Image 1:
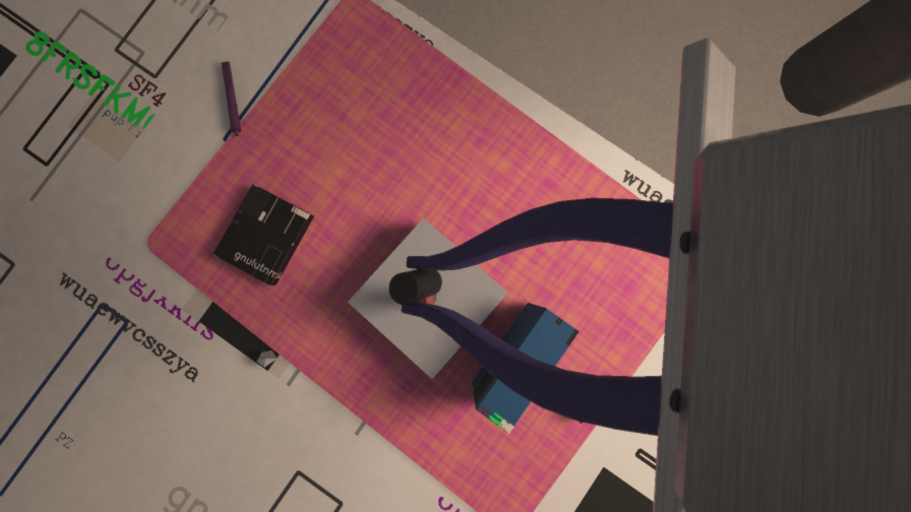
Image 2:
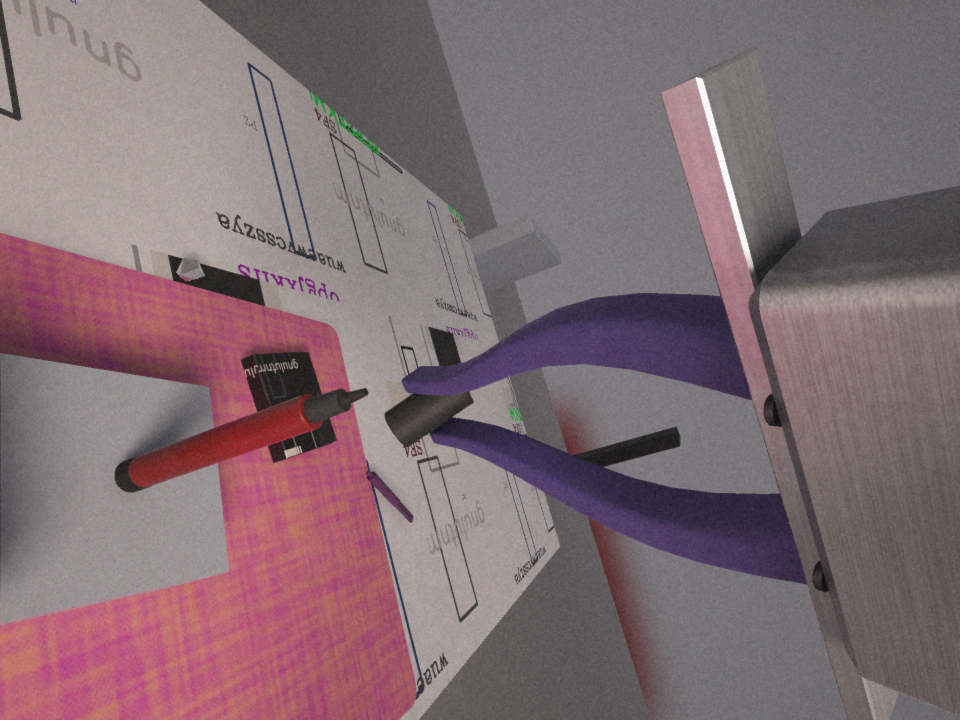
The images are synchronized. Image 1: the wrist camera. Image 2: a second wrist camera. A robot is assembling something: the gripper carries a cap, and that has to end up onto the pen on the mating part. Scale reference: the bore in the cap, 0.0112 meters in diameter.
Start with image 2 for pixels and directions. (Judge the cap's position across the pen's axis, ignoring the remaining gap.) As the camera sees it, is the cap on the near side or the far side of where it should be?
the near side
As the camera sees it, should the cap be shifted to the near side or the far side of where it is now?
the far side
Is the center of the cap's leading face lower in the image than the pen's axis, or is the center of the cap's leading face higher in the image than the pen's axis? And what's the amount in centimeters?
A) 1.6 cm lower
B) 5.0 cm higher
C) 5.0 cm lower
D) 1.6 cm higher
A
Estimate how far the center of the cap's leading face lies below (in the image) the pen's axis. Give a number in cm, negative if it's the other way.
1.6
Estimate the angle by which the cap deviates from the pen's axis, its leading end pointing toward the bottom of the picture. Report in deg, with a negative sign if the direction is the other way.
15
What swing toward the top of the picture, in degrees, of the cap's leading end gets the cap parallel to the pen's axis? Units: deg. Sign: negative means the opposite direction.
15
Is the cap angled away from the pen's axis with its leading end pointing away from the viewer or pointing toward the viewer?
toward
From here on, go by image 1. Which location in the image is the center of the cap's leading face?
[429, 281]
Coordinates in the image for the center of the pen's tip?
[410, 306]
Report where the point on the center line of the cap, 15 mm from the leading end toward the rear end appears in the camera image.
[416, 285]
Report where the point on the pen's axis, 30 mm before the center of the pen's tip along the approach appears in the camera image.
[403, 310]
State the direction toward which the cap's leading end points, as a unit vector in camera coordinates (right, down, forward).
[0.36, -0.06, 0.93]
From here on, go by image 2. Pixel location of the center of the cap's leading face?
[396, 430]
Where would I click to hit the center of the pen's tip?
[366, 391]
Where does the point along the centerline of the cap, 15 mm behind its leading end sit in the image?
[431, 406]
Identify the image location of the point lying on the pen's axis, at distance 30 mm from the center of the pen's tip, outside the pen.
[438, 365]
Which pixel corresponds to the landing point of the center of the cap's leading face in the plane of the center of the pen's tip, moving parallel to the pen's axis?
[375, 436]
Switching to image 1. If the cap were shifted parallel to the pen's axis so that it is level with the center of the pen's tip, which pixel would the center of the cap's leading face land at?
[430, 281]
